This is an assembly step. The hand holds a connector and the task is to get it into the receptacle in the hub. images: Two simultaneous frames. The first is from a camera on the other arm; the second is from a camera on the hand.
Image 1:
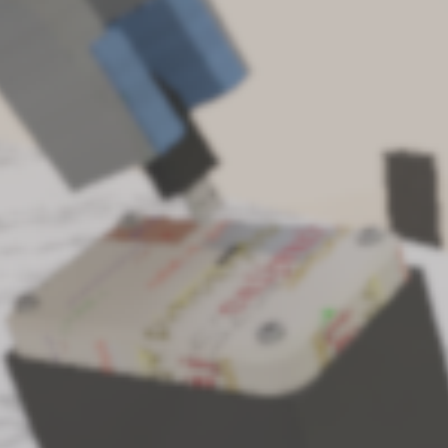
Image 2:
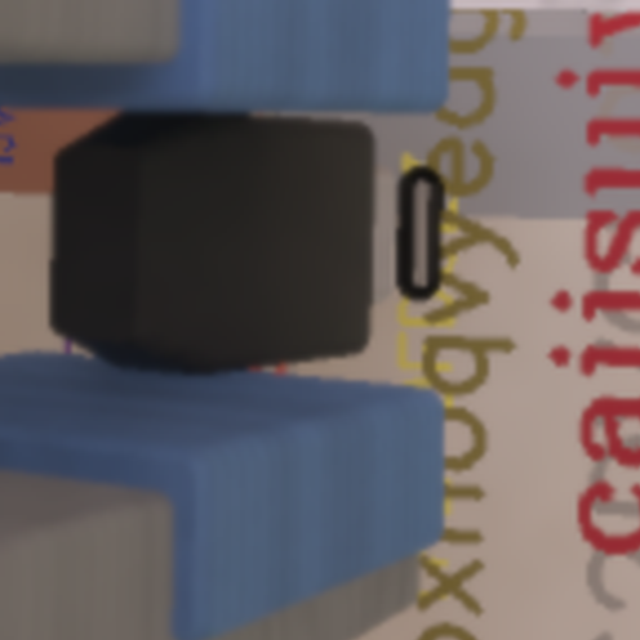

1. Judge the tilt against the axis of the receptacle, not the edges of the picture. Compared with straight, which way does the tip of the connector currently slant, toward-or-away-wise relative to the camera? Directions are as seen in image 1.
Toward the camera
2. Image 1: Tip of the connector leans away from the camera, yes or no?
No
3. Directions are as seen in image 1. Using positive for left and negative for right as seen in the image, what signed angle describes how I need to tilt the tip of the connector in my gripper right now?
15°
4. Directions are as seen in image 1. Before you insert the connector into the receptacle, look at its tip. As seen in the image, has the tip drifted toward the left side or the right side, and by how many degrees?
The right side, 15 degrees
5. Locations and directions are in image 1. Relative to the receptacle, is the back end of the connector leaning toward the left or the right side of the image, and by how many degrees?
Toward the left side, 15 degrees
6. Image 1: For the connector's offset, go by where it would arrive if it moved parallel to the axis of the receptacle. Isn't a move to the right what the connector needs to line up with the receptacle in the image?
Yes
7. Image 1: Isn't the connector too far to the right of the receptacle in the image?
No
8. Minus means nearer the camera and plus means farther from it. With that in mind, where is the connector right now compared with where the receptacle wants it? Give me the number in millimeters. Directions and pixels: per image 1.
+1.0 mm
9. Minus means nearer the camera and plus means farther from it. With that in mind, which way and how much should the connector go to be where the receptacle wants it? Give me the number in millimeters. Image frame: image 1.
-1.0 mm
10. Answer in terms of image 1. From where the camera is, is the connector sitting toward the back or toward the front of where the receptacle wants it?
back
